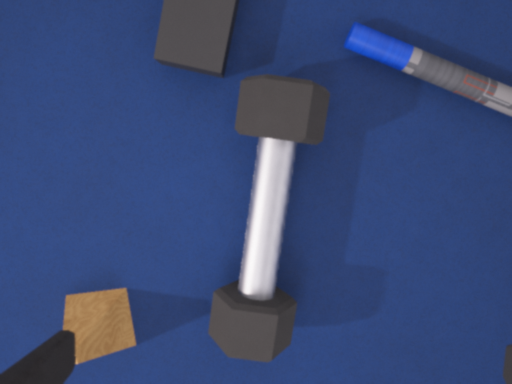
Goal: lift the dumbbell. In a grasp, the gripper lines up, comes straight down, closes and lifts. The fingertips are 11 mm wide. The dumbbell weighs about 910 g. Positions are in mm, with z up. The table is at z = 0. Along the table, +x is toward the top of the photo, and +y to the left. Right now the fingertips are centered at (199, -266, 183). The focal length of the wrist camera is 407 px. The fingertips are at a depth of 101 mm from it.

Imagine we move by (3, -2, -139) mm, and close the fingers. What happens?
The fingers miss it, and close on air.

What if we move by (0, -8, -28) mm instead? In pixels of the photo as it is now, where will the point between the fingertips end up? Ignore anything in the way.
(309, 308)

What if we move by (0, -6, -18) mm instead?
(306, 322)

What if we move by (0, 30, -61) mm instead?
(201, 274)

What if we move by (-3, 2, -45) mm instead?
(274, 297)
